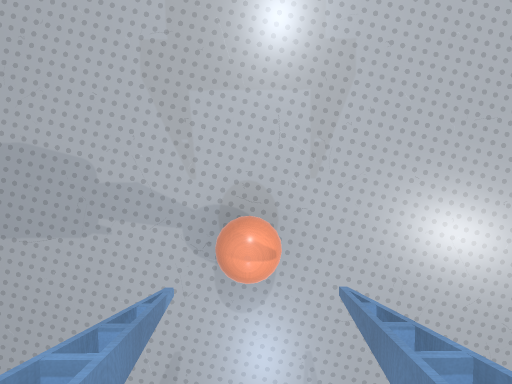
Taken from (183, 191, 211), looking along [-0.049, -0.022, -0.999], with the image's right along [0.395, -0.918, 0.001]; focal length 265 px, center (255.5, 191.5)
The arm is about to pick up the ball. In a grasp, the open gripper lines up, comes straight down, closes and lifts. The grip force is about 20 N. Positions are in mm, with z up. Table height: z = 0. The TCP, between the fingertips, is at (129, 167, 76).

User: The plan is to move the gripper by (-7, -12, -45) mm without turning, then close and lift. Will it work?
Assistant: No

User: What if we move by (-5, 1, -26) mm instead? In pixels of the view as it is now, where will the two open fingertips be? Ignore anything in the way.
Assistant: (181, 280) and (320, 279)

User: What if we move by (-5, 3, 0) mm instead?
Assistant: (164, 297) and (329, 296)

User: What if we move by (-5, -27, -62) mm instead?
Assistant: (229, 275) and (342, 274)
